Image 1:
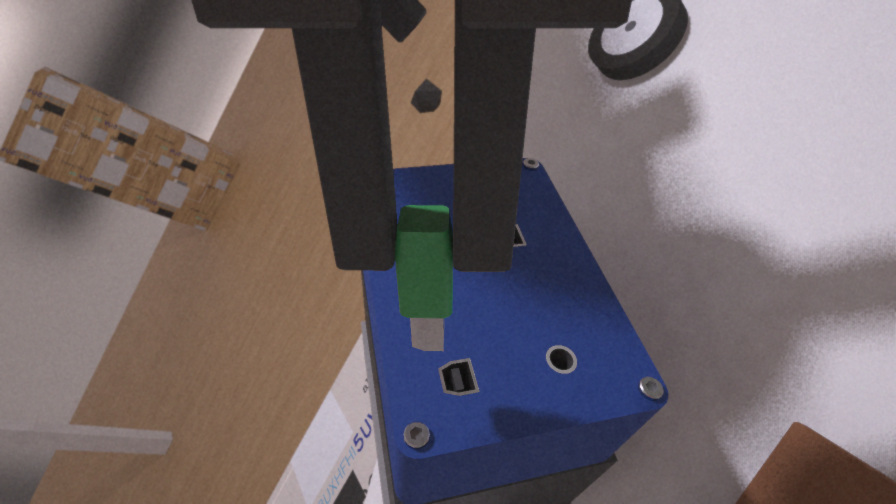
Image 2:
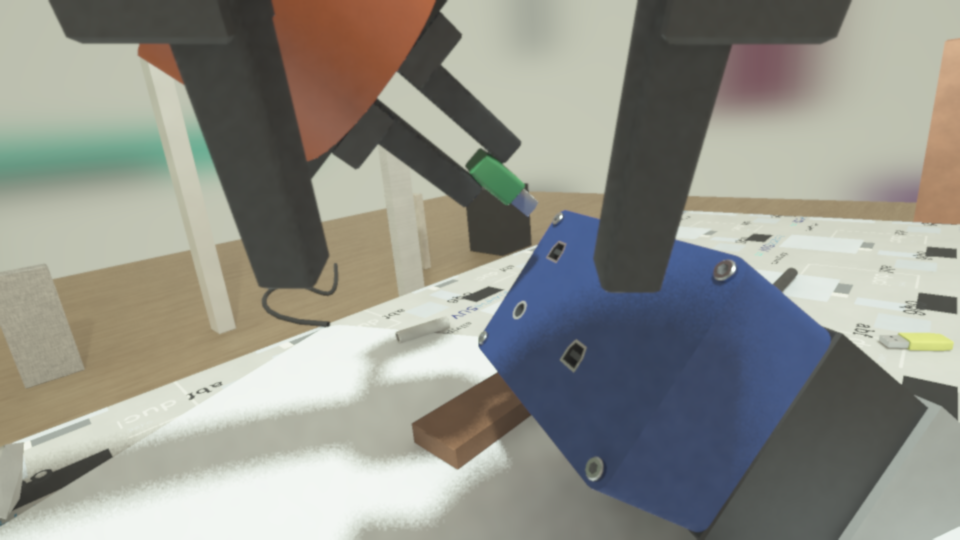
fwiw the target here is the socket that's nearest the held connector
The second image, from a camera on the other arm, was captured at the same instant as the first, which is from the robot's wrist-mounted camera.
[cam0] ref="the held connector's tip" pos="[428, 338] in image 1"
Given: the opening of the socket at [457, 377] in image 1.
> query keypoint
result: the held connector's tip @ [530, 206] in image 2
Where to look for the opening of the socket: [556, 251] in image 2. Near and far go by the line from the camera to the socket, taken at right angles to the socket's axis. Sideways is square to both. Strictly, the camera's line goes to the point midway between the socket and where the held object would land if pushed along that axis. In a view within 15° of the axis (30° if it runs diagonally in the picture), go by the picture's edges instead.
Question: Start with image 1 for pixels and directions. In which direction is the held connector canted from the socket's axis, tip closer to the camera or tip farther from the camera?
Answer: Closer
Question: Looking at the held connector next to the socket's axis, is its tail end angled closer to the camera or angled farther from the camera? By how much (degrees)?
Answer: 11 degrees farther
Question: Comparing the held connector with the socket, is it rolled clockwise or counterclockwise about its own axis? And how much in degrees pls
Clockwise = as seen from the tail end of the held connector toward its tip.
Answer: 15 degrees clockwise
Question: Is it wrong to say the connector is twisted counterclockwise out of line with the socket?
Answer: Yes
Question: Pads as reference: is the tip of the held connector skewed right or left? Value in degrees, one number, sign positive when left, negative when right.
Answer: 0
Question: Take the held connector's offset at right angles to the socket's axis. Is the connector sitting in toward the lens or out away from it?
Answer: in
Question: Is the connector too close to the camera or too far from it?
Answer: Too close
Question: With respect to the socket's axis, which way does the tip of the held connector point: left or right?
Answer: Right
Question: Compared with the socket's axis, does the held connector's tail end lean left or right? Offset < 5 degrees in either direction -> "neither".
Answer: Left
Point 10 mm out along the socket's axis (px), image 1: [461, 360]
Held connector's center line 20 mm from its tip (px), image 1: [426, 273]
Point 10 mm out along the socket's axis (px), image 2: [540, 240]
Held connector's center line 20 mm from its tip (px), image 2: [499, 180]
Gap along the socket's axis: 23.1 mm
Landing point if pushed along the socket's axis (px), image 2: [568, 233]
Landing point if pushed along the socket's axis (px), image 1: [423, 381]
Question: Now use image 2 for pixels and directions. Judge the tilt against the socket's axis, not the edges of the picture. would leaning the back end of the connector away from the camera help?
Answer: yes
